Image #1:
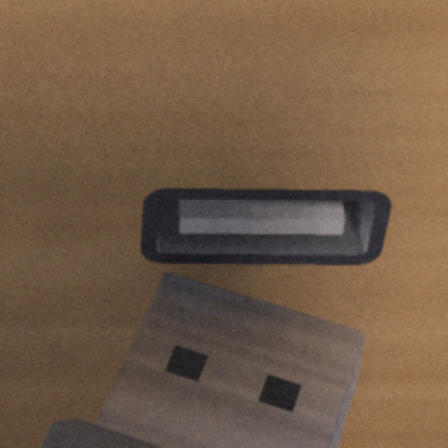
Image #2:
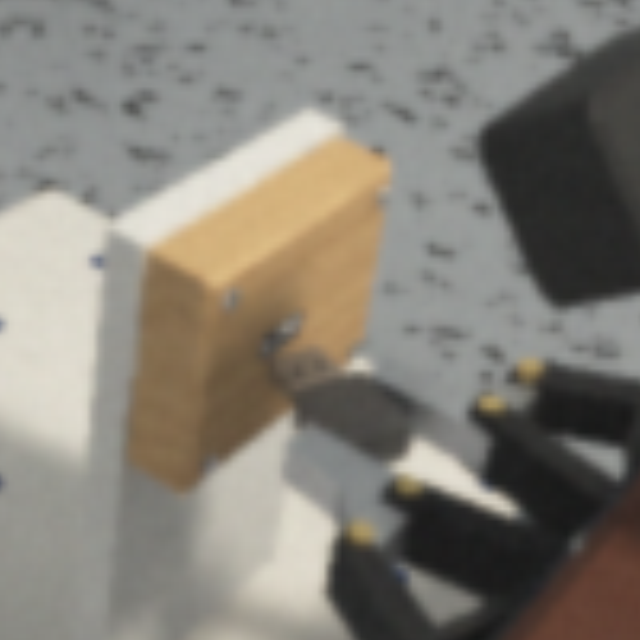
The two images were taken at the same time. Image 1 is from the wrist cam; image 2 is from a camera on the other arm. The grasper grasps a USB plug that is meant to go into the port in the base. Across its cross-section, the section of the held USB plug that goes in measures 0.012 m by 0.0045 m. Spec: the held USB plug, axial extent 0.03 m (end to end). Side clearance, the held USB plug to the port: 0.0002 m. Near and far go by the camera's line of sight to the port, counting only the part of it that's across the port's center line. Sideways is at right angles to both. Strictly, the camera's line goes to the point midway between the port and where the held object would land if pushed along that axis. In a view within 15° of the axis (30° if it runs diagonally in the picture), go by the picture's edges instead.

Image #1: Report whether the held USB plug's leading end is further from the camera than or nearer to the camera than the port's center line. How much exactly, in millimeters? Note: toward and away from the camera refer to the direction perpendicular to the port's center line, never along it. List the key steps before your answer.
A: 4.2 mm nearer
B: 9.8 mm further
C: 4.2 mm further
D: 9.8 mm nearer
Image #1: tip at (261, 322), port at (264, 227)
Image #2: tip at (292, 361), port at (281, 335)
Let g be the gap along the axis, d the offset away from image #1's camera, and s the offset to the right in image #1
s ≈ -0.8 mm
In image #1 it looks 5.3 mm out along the axis: 0.78 g + 0.62 d = 5.3
In image #2 it looks 3.4 mm across the axis (down is positive): 0.66 d - 0.75 s = 3.4
Solving: g = 3.4 mm, d = 4.2 mm
=> C
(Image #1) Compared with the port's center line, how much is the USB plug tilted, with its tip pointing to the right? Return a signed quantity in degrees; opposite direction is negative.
21
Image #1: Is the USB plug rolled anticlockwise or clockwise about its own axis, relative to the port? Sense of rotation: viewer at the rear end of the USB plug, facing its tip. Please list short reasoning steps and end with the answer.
Across its tip, its midline runs from (163, 292) to (362, 353)
Matched to the port, that would run from (163, 290) to (362, 356)
So it's rolled about 2° anticlockwise
=> anticlockwise
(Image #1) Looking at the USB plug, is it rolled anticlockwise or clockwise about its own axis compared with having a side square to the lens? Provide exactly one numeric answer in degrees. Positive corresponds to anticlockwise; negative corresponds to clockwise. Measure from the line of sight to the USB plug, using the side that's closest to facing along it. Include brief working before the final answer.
Across its tip, its midline runs from (163, 292) to (362, 353)
Square to the camera, that would run from (164, 282) to (359, 364)
So it's rolled about 10° anticlockwise
=> 10
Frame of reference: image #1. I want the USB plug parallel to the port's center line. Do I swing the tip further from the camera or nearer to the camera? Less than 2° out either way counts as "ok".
nearer
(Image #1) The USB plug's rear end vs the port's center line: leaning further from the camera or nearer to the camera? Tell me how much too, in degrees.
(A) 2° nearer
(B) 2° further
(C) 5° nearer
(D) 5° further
C
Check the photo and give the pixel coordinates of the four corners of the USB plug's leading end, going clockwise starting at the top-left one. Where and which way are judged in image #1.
(163, 267), (366, 329), (358, 378), (162, 316)
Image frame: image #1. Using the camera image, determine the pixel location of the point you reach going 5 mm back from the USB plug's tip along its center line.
(234, 392)
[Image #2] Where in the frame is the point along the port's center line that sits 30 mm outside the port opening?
(409, 404)
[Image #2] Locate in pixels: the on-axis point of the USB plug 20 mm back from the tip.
(349, 420)
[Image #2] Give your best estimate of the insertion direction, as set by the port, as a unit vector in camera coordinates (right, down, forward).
[-0.79, -0.36, 0.49]
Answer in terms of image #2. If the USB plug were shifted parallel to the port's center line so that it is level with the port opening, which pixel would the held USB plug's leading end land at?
(278, 353)
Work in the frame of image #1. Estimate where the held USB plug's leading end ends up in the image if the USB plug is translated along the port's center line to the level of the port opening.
(256, 274)
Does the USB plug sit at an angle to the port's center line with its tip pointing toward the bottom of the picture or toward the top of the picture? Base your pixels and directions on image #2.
up
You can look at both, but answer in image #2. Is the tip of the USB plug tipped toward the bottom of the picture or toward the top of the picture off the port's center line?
up
